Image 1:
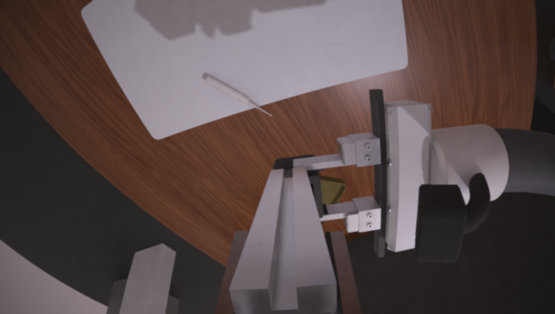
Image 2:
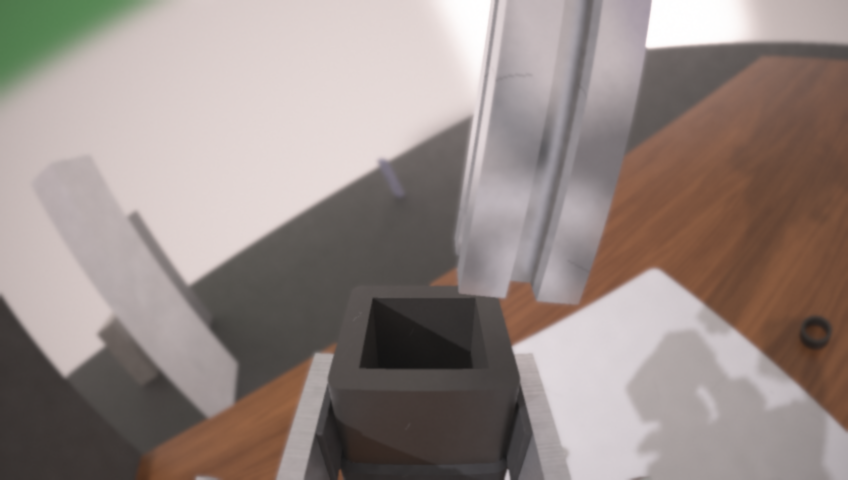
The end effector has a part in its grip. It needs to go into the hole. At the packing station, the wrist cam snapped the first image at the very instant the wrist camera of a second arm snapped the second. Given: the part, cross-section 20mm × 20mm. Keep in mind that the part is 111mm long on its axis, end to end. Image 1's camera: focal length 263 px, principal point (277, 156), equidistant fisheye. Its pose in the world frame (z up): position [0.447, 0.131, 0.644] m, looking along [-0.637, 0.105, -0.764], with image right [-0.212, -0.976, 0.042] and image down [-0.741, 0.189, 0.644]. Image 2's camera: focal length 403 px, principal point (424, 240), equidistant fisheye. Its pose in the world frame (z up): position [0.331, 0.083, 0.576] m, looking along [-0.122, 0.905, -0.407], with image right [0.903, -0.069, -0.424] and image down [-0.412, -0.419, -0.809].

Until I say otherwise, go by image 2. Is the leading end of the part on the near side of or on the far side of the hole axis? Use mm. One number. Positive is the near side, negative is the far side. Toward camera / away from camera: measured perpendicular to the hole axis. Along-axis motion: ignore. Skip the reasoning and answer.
-5.8
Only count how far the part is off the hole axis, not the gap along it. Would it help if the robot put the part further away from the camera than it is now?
No
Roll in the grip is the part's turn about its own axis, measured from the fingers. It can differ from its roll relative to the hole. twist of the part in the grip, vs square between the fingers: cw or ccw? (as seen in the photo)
ccw
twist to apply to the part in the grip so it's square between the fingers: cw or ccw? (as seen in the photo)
cw
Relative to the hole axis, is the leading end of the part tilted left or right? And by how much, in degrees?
7 degrees left
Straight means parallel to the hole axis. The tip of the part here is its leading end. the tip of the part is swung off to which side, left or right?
left
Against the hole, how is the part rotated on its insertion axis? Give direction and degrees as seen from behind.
Clockwise 2°
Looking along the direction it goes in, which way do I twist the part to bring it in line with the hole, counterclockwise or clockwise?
Twist it 2° counterclockwise.
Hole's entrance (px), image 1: (298, 200)
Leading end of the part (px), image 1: (289, 184)
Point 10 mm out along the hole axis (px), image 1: (299, 207)
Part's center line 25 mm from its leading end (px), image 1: (289, 197)
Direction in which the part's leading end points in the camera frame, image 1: [0.05, -0.15, 0.99]
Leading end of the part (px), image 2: (511, 268)
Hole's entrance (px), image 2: (423, 329)
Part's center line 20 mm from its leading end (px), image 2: (535, 160)
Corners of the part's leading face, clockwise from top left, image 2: (454, 237), (550, 249), (578, 304), (458, 293)
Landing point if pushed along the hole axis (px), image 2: (505, 316)
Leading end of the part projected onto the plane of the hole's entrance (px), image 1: (289, 178)
